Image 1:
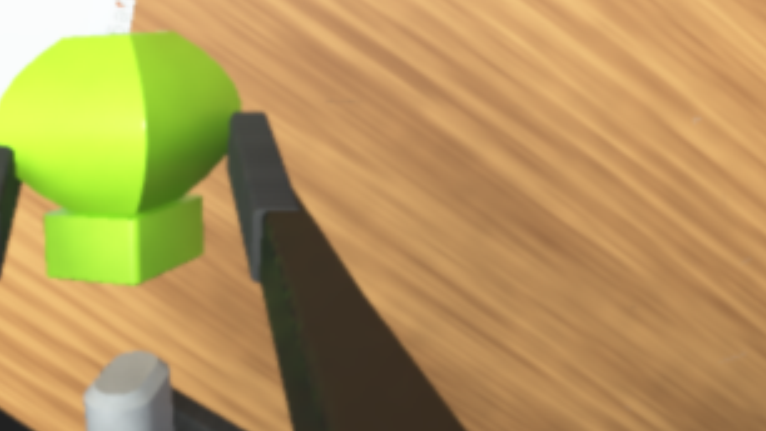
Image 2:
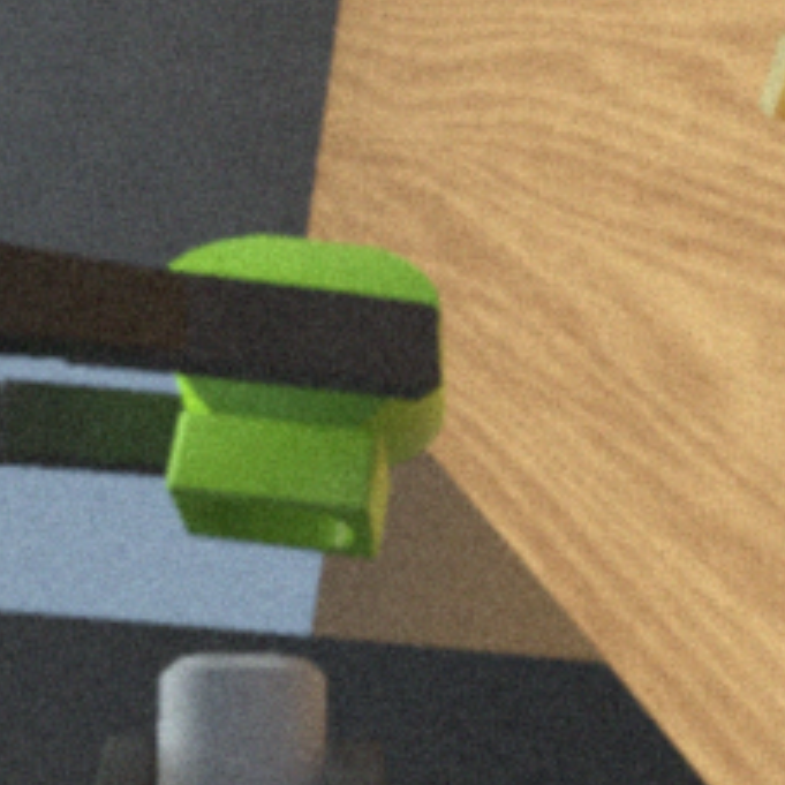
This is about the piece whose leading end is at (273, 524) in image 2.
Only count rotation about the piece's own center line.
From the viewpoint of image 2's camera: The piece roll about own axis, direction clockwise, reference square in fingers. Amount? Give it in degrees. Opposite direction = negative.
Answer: -28.3

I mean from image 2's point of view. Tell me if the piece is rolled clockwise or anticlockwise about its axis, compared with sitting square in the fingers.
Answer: anticlockwise
